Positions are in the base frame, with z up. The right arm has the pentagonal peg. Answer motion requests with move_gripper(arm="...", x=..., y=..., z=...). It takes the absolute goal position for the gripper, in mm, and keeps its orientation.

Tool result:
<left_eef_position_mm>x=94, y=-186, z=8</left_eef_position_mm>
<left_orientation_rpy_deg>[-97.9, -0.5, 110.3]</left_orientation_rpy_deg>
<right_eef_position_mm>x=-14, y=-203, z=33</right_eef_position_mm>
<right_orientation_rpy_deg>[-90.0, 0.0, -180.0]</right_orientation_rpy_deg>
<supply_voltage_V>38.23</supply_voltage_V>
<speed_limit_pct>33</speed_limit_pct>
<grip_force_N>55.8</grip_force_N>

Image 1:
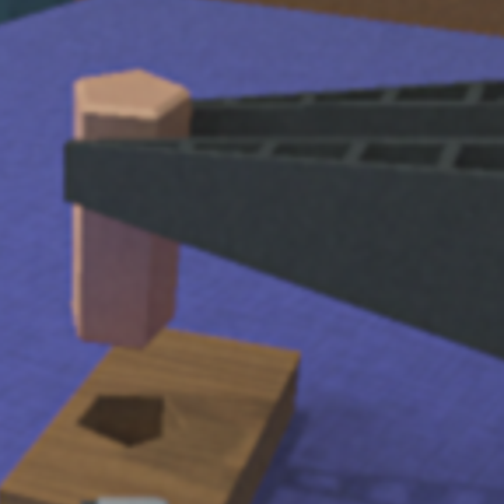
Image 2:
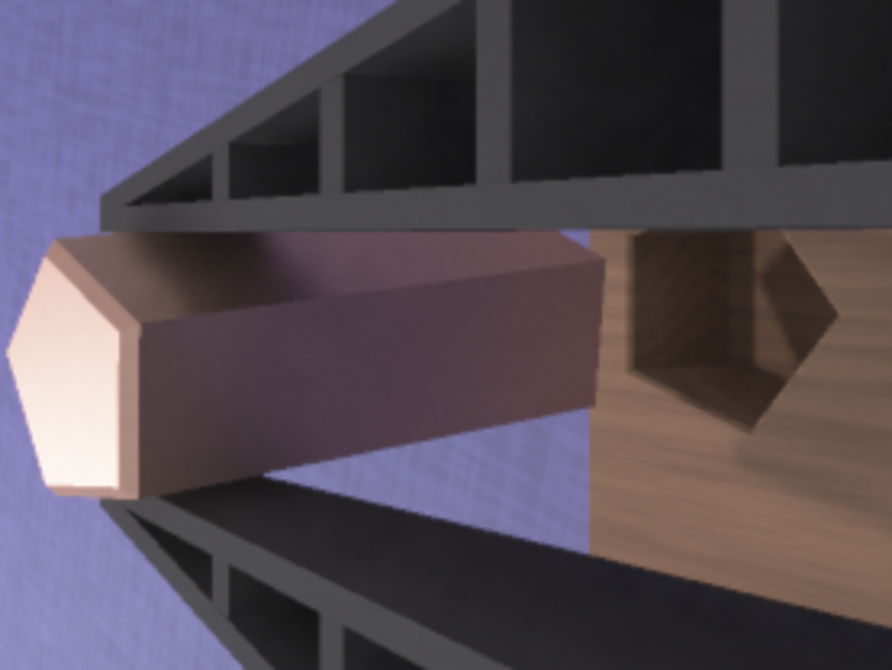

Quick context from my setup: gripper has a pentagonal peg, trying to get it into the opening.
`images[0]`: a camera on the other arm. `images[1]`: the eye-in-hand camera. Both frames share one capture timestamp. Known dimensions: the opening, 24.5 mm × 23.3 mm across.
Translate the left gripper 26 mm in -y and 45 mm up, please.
move_gripper(arm="left", x=94, y=-212, z=53)
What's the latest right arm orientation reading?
[-90.0, 0.0, -180.0]
